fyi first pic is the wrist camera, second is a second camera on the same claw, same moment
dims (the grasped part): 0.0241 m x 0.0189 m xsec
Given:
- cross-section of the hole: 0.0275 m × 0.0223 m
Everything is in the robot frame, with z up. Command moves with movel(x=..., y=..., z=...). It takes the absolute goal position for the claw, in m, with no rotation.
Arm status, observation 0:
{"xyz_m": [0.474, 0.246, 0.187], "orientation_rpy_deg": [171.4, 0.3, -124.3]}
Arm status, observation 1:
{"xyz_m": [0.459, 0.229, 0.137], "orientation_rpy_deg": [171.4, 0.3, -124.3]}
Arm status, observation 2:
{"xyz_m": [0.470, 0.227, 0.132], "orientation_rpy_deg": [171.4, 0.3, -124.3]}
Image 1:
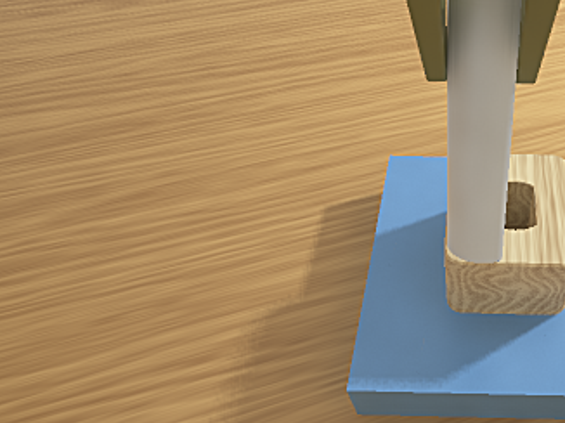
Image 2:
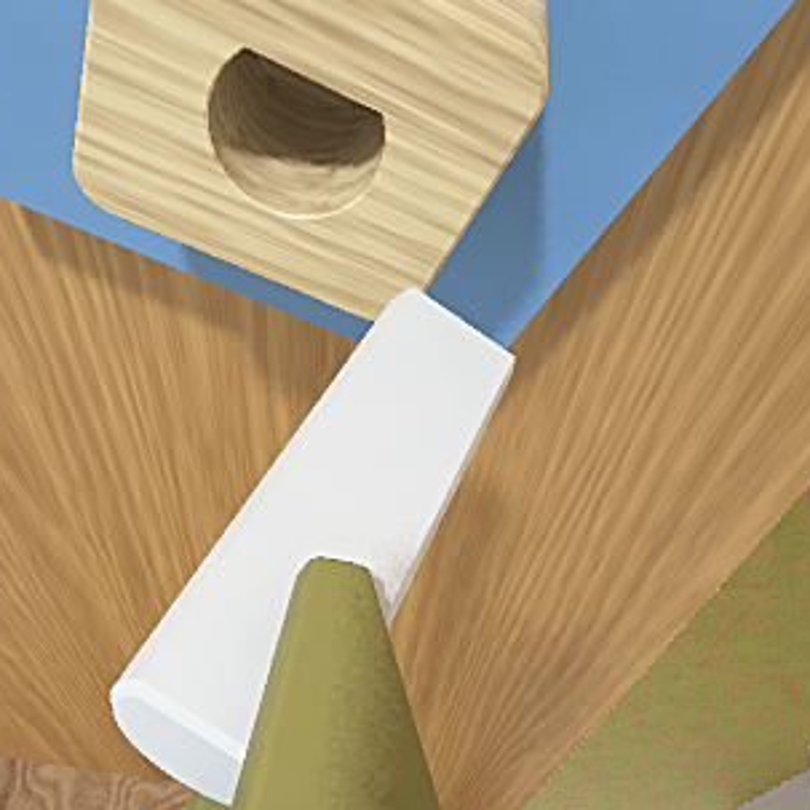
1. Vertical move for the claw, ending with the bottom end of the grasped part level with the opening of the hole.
movel(x=0.470, y=0.227, z=0.117)

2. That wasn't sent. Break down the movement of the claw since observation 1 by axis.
[0.011, -0.002, -0.005]
